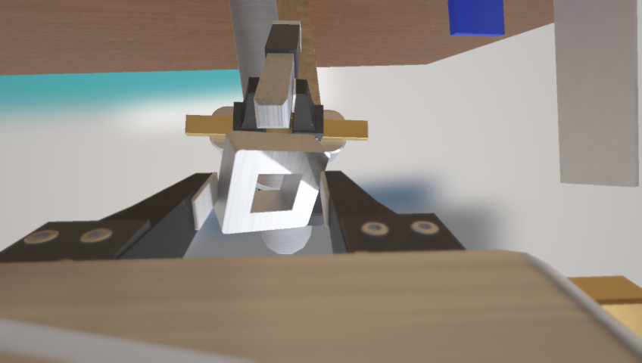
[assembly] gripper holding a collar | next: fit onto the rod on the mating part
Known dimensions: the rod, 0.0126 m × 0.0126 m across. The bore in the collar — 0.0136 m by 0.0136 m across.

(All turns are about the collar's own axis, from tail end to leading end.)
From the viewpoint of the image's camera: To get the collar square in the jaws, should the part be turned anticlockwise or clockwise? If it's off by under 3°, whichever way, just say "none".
Anticlockwise

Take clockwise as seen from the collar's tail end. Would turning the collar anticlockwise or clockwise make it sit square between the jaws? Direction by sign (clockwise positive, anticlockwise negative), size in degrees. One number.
-17

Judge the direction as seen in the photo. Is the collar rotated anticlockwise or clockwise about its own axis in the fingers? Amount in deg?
Clockwise, 17°
